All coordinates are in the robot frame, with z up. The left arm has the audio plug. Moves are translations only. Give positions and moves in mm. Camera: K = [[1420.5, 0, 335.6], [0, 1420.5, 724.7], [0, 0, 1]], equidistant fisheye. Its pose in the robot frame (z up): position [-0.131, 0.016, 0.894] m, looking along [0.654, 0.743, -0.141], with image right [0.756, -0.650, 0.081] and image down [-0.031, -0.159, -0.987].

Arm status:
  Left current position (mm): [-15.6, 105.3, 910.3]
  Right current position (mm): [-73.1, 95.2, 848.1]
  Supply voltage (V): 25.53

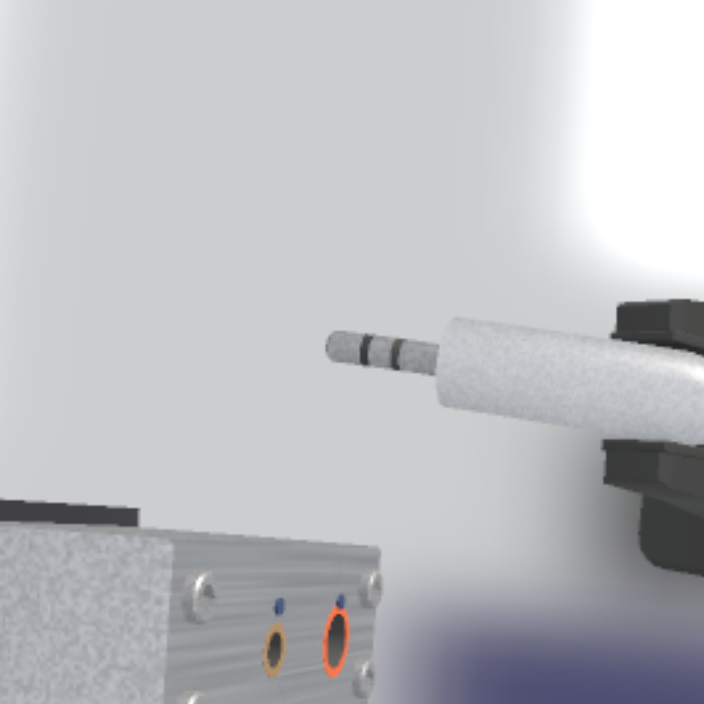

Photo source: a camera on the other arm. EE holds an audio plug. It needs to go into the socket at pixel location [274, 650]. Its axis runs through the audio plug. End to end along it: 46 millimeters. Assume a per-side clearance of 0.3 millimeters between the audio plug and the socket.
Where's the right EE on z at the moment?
848.1

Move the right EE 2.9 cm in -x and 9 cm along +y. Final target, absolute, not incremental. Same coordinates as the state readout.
[-102.1, 185.2, 848.1]
